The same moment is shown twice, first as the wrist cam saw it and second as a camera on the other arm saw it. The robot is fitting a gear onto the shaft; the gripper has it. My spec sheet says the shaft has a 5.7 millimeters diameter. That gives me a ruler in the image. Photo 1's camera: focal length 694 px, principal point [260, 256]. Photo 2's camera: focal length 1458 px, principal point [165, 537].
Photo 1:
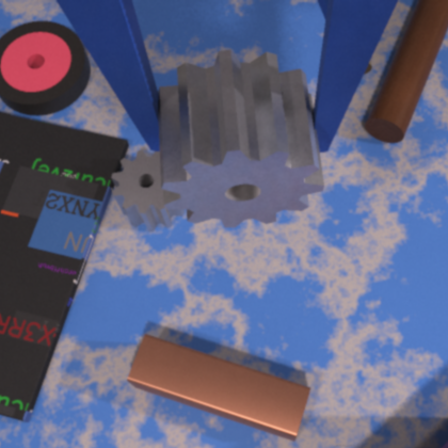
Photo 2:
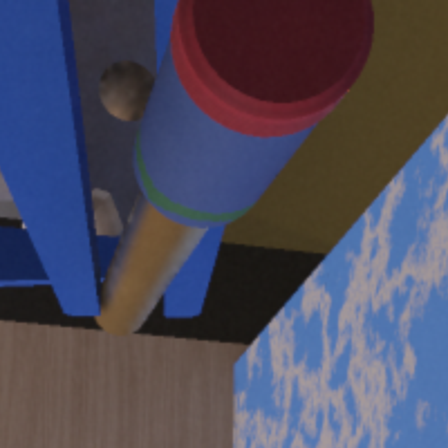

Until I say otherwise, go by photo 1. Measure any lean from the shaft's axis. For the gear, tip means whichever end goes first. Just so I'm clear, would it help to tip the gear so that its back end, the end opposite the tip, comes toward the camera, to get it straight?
No

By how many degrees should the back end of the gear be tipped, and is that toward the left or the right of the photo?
4°, toward the left.

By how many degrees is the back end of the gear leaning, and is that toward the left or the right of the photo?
4°, toward the right.
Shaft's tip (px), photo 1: [357, 69]
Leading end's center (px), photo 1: [234, 100]
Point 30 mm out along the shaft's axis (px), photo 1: [369, 211]
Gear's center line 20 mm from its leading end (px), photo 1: [242, 188]
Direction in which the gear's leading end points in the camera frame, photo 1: [-0.09, -0.92, 0.38]
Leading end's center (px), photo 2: [128, 90]
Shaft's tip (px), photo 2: [120, 309]
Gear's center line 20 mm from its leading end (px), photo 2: [90, 144]
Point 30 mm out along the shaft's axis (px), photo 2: [101, 344]
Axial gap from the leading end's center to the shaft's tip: 6 mm
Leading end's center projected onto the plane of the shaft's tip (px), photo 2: [133, 75]
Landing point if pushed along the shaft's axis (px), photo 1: [233, 74]

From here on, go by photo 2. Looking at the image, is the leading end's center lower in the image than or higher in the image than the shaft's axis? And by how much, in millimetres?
Higher, 25 mm

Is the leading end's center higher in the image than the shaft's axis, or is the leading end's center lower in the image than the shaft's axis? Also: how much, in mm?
Higher, 25 mm
